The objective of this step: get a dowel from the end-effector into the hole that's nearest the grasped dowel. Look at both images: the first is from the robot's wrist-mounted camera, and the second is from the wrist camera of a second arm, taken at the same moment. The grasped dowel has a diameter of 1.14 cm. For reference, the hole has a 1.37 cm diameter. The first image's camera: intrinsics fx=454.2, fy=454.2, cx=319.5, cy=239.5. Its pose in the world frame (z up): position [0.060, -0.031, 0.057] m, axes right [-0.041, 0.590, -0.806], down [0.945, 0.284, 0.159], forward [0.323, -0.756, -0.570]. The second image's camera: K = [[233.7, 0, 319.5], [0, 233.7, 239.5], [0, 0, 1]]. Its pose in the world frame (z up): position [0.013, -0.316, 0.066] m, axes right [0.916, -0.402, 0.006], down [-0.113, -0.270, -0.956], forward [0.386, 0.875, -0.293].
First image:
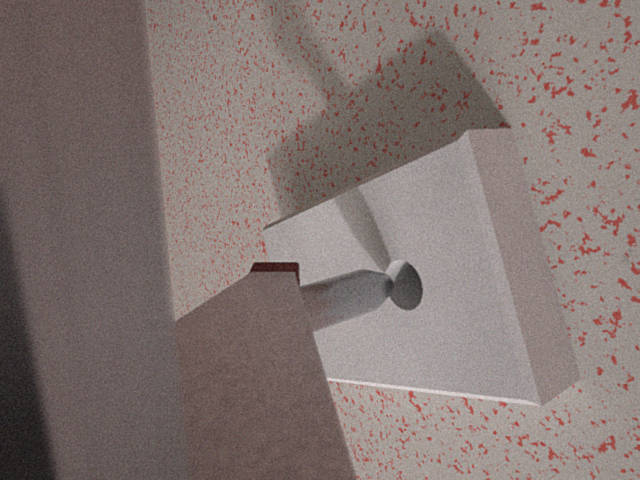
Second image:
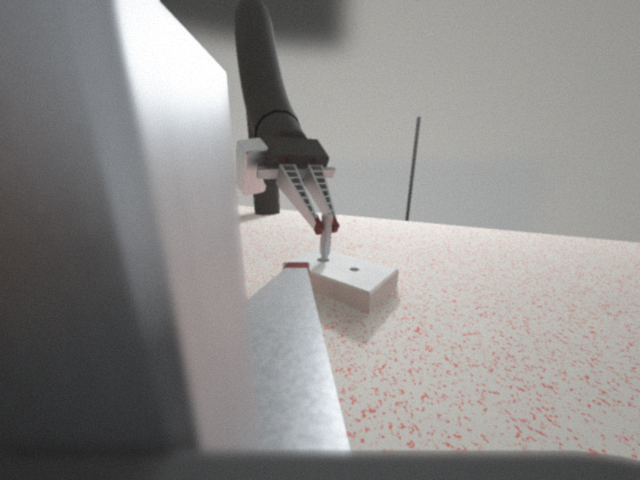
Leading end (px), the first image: (386, 284)
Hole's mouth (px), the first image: (402, 285)
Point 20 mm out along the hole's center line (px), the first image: (344, 303)
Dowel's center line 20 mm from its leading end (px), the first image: (324, 303)
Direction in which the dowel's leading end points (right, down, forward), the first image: [0.83, -0.18, 0.53]
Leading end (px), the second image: (324, 258)
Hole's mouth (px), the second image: (323, 259)
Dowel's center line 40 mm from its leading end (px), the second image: (326, 220)
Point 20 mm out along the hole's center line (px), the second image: (323, 241)
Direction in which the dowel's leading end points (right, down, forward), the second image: [-0.06, 0.95, 0.31]
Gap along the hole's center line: 3.2 mm
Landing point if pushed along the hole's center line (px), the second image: (324, 260)
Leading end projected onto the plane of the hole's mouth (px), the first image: (395, 281)
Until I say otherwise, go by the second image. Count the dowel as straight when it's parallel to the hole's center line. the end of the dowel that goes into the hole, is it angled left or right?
left
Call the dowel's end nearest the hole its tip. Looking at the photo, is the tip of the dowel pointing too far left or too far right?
It's pointing too far left.
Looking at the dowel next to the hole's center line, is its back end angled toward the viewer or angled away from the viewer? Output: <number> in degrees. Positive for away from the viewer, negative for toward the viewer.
-1
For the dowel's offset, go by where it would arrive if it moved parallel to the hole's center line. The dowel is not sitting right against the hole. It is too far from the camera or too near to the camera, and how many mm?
Too near to the camera, by 2.6 mm.
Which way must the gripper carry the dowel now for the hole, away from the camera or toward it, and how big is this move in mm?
Away from the camera, 2.6 mm.
